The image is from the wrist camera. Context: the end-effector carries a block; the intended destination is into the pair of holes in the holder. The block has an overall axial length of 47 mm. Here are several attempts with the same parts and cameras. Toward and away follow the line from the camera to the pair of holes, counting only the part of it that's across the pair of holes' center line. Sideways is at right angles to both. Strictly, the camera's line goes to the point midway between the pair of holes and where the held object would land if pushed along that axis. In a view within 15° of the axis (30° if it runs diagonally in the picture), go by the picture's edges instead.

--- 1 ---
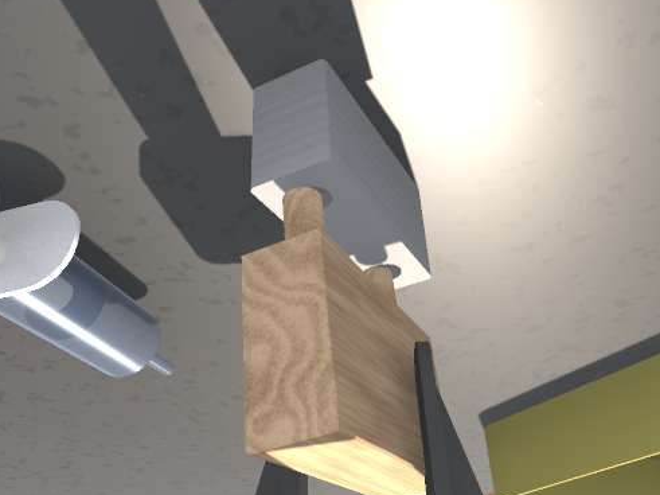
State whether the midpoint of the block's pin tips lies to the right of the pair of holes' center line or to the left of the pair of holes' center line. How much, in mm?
1.9 mm left
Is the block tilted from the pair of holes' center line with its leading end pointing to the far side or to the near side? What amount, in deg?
0 degrees
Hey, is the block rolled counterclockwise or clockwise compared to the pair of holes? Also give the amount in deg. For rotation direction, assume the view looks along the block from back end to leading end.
2 degrees clockwise
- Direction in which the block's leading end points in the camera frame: [-0.13, -0.85, 0.51]
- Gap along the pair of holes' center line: 2.8 mm

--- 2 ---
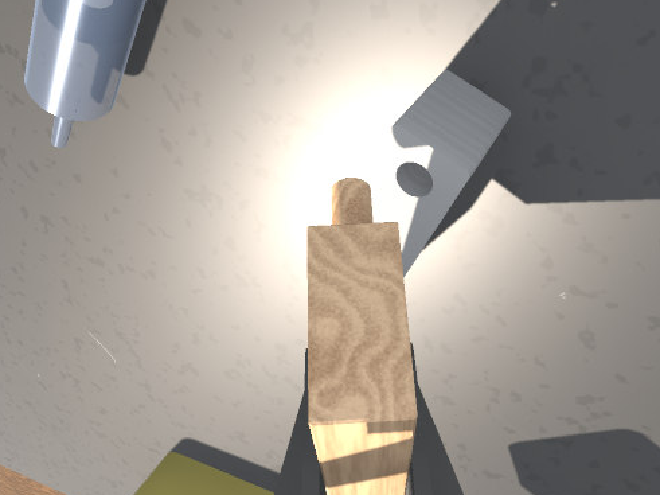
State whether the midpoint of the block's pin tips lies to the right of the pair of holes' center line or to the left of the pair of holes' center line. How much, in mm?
4.1 mm left
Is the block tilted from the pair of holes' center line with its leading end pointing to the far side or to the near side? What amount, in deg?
1 degree to the near side
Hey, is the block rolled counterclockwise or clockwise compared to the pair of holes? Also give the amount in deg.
19 degrees counterclockwise
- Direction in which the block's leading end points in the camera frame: [-0.07, -0.84, 0.54]
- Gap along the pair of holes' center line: 6.7 mm

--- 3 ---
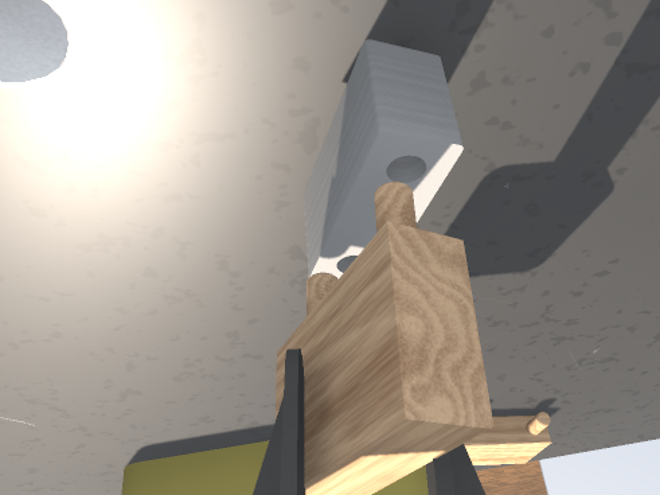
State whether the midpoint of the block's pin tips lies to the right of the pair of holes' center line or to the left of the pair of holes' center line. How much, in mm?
5.2 mm left
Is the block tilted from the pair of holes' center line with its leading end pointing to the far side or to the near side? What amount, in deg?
1 degree to the near side
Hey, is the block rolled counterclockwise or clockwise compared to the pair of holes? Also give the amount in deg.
7 degrees clockwise
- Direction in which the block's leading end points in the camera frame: [-0.07, -0.84, 0.54]
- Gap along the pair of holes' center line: 5.7 mm

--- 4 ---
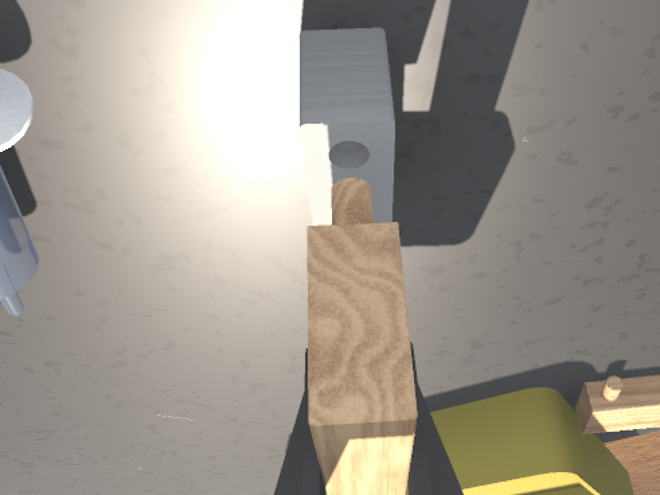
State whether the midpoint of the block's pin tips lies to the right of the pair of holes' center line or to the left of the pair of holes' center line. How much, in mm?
0.0 mm
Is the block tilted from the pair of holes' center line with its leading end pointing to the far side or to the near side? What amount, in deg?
0 degrees
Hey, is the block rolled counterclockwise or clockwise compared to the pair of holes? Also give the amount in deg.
0 degrees
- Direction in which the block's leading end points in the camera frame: [-0.07, -0.84, 0.54]
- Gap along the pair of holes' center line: 8.0 mm

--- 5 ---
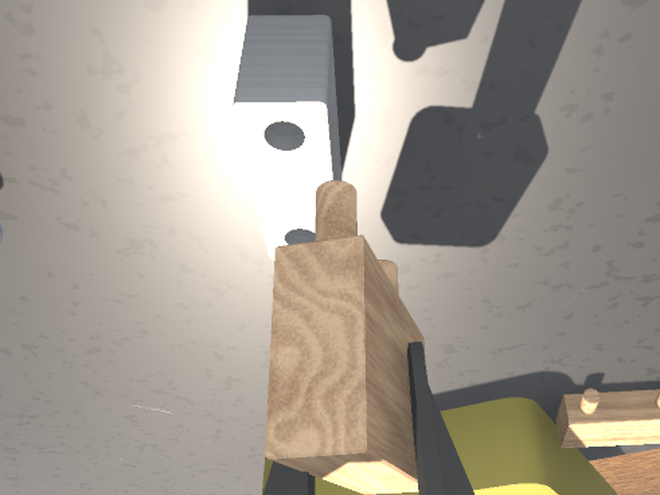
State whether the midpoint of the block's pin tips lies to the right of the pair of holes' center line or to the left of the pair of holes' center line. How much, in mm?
14.3 mm right
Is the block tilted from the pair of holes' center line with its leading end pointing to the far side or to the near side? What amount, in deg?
9 degrees to the near side
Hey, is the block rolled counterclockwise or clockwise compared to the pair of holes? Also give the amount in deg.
14 degrees counterclockwise
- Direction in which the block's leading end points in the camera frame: [-0.03, -0.90, 0.43]
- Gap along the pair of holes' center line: 12.5 mm

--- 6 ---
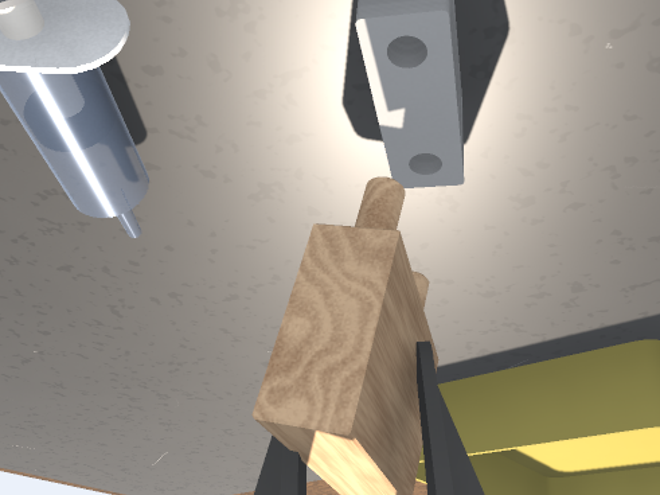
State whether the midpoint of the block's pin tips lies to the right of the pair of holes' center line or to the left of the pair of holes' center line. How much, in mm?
2.3 mm left
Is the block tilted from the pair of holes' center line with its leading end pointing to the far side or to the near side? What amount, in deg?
2 degrees to the near side
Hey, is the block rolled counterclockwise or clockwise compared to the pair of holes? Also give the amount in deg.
2 degrees counterclockwise
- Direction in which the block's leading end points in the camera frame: [0.22, -0.85, 0.47]
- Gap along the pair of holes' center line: 26.9 mm

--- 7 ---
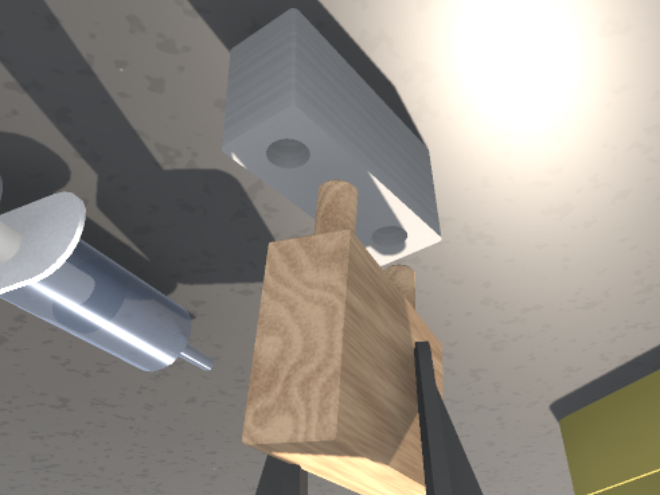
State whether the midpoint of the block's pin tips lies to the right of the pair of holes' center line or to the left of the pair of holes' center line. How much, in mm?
5.3 mm right
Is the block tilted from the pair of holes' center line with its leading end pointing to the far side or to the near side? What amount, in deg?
5 degrees to the near side
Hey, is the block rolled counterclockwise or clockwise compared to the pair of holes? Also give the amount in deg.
13 degrees clockwise
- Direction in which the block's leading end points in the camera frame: [0.04, -0.88, 0.47]
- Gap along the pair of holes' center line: 4.9 mm

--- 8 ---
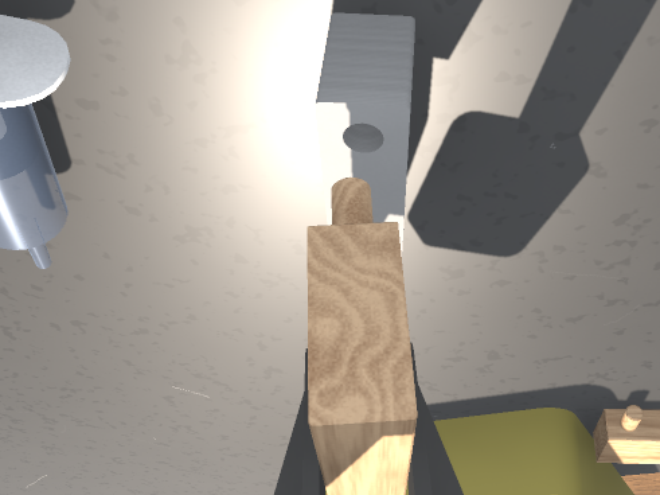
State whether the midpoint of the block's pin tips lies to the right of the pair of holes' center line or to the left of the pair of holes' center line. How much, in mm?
1.3 mm left
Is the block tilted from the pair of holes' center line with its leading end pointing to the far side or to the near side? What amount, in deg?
0 degrees
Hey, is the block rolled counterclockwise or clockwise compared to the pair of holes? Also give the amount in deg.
0 degrees
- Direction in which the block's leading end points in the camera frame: [-0.07, -0.84, 0.54]
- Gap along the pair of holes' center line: 10.7 mm
